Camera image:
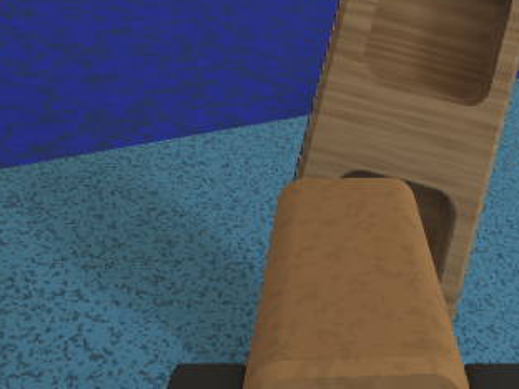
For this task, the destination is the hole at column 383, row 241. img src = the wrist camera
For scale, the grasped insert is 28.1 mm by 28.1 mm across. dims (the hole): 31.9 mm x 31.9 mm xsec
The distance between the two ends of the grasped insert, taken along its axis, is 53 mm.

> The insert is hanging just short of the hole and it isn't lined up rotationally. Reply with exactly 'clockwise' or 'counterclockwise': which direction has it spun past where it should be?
counterclockwise
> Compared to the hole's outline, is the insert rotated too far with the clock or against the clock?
against
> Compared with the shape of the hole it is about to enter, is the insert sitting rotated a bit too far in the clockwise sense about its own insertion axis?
No
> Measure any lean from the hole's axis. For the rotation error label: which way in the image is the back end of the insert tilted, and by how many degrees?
Right, 3°
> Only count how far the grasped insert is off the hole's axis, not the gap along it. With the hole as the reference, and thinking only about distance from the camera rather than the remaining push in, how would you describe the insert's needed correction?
Further from the camera
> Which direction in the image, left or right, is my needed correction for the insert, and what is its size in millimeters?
Right, 8.7 mm
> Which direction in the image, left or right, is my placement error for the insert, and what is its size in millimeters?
Left, 8.7 mm
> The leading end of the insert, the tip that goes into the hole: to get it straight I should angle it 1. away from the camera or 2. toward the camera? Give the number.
2
